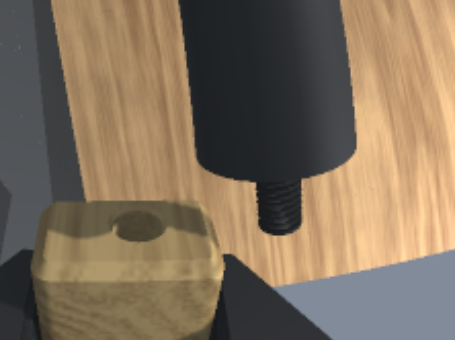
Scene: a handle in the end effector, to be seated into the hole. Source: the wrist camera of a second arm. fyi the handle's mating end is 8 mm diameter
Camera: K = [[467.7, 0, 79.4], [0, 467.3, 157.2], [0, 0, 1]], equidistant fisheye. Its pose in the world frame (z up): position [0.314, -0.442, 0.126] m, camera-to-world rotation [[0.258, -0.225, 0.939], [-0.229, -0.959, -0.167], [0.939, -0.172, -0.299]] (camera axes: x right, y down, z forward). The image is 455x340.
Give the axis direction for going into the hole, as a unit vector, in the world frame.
[0.28, -0.92, -0.26]
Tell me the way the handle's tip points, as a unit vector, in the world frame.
[0.17, -0.98, -0.05]
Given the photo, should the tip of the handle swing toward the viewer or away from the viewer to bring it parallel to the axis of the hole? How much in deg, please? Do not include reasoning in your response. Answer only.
away, 6 degrees
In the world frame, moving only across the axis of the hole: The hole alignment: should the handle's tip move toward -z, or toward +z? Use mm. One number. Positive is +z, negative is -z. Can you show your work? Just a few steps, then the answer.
Move to the right ≈ -25.2 mm, along [-0.05, -0.28, 0.96]
Move away from the viewer ≈ -0.5 mm, along [0.96, 0.26, 0.13]
z: -25.2 × 0.96 + -0.5 × 0.13 = -24.3 mm
Final answer: -24.3
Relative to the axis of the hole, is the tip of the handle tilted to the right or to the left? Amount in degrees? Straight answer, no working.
right, 13 degrees
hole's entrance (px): (137, 223)
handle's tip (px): (280, 224)
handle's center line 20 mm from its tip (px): (273, 113)
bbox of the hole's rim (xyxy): [112, 208, 163, 239]
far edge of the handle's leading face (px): (279, 213)
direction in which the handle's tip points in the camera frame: [0.22, 0.92, 0.34]
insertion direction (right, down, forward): [0.05, 0.87, 0.50]
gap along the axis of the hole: 3.4 mm
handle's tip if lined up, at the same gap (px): (138, 207)
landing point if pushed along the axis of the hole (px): (276, 239)
